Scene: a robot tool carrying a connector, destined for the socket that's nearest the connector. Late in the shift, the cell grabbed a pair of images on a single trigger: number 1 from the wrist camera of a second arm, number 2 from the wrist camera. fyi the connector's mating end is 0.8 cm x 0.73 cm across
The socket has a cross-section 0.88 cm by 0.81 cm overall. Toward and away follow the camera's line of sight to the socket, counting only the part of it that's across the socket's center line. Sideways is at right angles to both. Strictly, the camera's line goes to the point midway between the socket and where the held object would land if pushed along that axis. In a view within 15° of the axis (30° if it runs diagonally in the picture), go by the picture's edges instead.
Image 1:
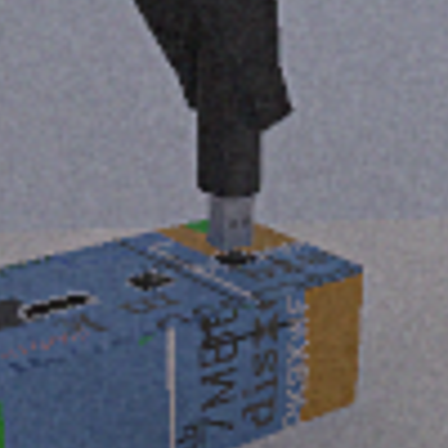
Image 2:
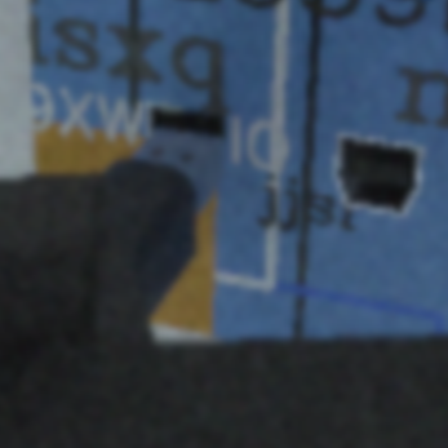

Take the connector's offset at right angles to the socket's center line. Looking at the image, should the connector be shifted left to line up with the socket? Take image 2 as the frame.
Yes
